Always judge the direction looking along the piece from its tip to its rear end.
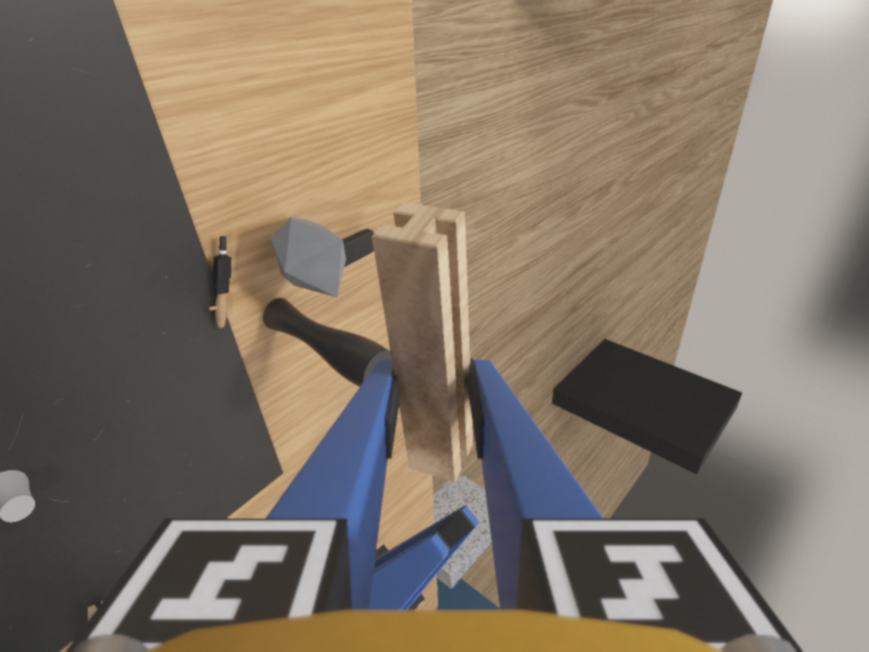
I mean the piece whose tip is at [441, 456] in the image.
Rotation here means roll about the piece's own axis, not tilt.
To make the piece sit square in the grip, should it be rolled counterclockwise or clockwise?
clockwise
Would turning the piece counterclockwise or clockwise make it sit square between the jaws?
clockwise
